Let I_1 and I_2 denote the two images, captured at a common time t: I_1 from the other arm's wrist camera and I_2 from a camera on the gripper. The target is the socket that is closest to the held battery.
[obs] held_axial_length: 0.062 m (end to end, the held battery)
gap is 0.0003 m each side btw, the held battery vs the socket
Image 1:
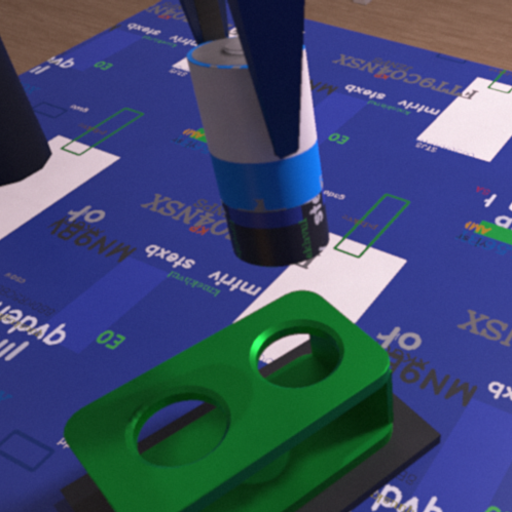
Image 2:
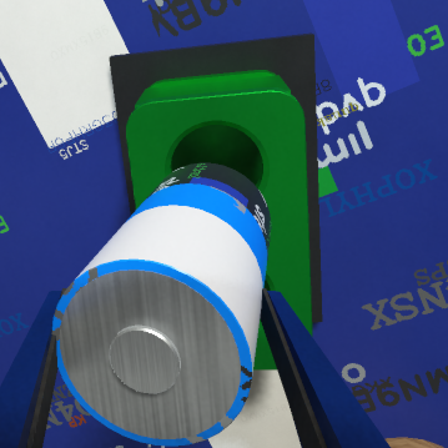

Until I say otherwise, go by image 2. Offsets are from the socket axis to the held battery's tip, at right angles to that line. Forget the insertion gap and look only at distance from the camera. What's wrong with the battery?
Too close to the camera.
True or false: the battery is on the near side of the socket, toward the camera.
True
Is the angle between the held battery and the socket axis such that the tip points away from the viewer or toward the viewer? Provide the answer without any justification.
away
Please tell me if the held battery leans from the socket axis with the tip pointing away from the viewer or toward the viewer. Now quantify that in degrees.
away, 4°
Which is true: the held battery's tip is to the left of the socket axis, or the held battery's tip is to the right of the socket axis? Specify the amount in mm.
left, 3 mm
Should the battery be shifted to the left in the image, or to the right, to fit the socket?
It should be shifted to the right.
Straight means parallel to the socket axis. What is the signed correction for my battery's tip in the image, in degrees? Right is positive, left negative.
-9°
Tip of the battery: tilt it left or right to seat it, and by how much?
Left by 9°
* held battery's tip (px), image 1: (281, 242)
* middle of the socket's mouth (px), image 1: (297, 352)
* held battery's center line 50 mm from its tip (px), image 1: (253, 90)
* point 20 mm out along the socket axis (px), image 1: (290, 316)
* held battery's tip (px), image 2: (207, 222)
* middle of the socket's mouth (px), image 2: (216, 170)
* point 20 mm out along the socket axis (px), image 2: (216, 191)
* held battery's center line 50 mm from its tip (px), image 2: (162, 320)
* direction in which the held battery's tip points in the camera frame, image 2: [0.29, -0.22, 0.93]
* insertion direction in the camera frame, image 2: [0.14, -0.29, 0.95]
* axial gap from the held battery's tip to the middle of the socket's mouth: 51 mm
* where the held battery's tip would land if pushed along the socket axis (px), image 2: (208, 161)
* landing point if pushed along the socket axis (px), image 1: (301, 344)
